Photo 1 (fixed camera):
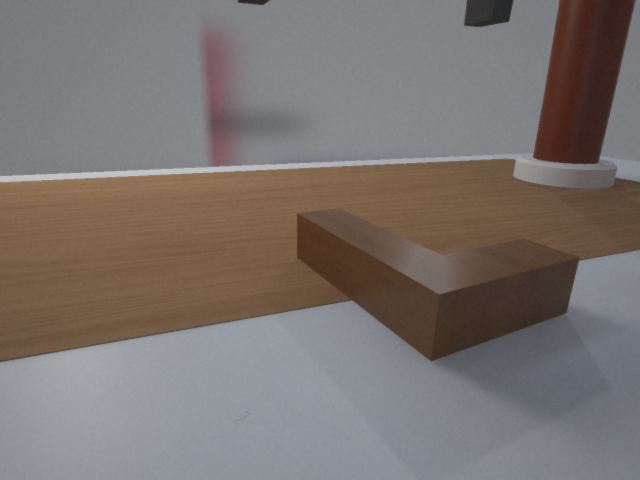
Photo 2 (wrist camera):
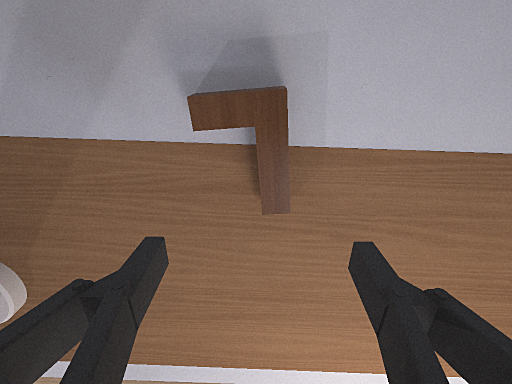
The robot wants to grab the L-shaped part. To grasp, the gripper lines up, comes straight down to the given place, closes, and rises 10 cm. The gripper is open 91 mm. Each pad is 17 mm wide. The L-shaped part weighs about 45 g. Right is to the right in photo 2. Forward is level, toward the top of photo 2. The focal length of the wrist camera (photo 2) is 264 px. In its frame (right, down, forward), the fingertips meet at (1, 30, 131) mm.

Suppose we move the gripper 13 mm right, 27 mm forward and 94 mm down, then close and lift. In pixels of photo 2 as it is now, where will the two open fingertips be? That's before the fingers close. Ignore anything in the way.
(218, 145) and (337, 147)

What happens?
It's held firmly, and lifts cleanly.

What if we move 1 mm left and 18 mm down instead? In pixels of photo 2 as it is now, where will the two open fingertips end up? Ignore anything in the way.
(174, 230) and (338, 233)

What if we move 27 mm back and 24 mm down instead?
(184, 261) and (331, 264)
